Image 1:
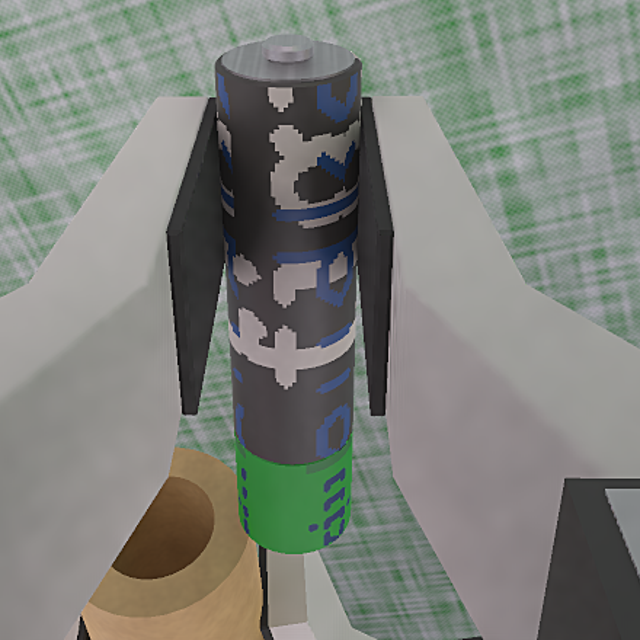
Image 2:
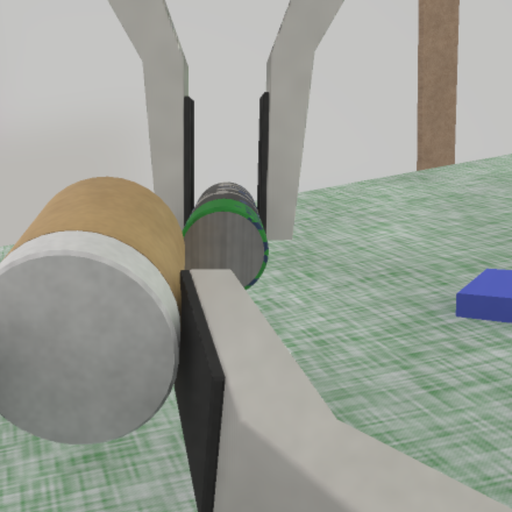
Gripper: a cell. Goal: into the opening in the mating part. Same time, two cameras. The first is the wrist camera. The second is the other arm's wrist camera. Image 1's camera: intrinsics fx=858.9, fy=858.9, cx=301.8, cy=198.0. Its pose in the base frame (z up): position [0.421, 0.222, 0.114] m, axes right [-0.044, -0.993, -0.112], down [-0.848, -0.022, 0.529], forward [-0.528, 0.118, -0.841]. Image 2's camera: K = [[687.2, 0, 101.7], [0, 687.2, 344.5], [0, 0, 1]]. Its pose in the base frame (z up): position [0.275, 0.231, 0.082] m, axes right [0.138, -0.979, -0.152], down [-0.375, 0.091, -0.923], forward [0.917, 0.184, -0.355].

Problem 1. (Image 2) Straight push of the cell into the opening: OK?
No. Swing the cell's tail end 3.9° left and 8.6° towards the camera, pivoting on its tip. Shift the cell 13.0 mm left and 1.7 mm away from the camera. Then slide it straight in.
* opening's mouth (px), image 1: (156, 524)
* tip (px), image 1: (294, 511)
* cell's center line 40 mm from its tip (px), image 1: (288, 110)
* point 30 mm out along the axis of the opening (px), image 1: (96, 286)
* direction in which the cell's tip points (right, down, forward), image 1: [0.01, 0.89, 0.45]
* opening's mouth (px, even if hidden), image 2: (107, 254)
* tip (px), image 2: (221, 253)
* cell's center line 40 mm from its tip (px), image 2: (225, 215)
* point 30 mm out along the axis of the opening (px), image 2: (130, 192)
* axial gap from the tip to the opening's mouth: 0.9 mm
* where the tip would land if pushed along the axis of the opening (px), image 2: (222, 255)
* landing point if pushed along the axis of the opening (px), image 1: (295, 517)
